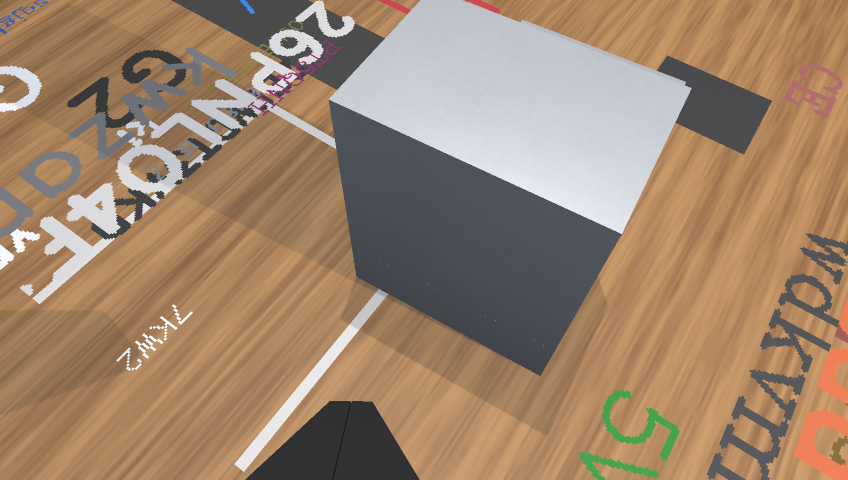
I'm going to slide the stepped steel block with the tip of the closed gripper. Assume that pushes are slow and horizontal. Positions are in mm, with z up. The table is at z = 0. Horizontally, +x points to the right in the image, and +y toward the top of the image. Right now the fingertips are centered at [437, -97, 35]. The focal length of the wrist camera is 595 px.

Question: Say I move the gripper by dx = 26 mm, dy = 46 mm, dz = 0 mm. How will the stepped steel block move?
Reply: It slides along with almost no turn.

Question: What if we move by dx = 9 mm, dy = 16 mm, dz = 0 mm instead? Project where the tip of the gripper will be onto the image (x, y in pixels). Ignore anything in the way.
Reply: [408, 335]

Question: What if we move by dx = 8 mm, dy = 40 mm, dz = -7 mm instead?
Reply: [404, 244]

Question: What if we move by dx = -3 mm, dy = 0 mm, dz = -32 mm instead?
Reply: [348, 461]
